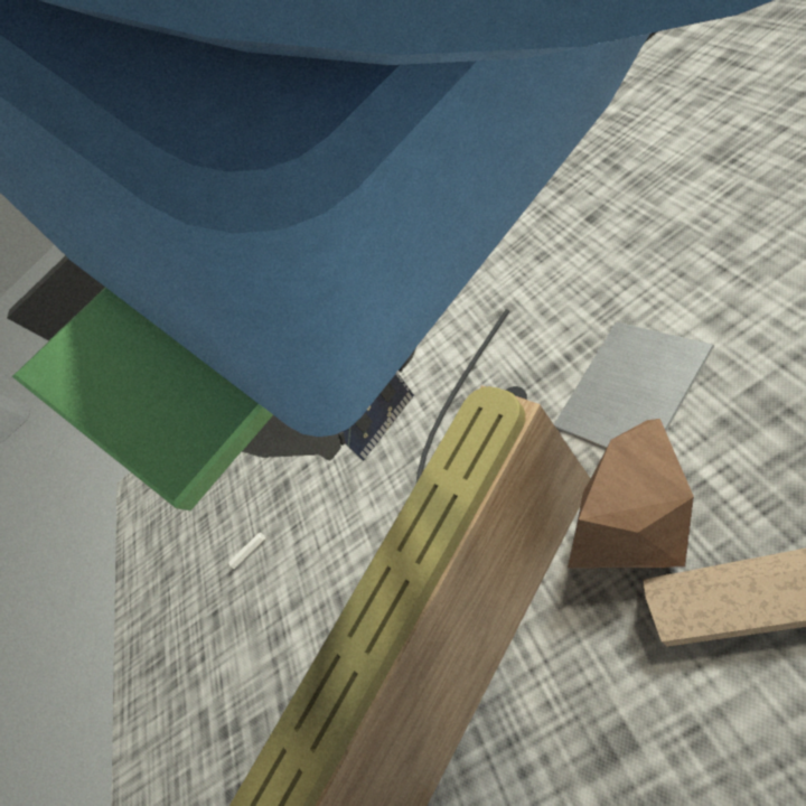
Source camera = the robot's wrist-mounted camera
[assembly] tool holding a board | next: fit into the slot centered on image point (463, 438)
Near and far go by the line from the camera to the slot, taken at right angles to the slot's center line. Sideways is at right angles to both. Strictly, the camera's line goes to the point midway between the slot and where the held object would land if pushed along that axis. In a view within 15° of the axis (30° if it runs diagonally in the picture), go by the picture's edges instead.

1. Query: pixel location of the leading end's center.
[388, 427]
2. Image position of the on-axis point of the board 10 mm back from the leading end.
[375, 412]
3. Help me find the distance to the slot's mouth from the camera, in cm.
22.9 cm
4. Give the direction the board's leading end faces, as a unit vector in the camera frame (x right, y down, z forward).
[0.43, 0.57, 0.70]
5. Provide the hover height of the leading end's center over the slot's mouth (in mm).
46.5 mm
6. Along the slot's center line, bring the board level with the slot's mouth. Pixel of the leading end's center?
[444, 472]
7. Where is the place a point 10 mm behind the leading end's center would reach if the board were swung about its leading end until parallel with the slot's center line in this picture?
[373, 415]
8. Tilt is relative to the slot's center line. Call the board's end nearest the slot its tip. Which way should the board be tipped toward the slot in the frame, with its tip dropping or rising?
rising
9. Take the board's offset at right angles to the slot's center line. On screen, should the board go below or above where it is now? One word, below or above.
above
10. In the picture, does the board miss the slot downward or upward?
It misses downward in the picture.
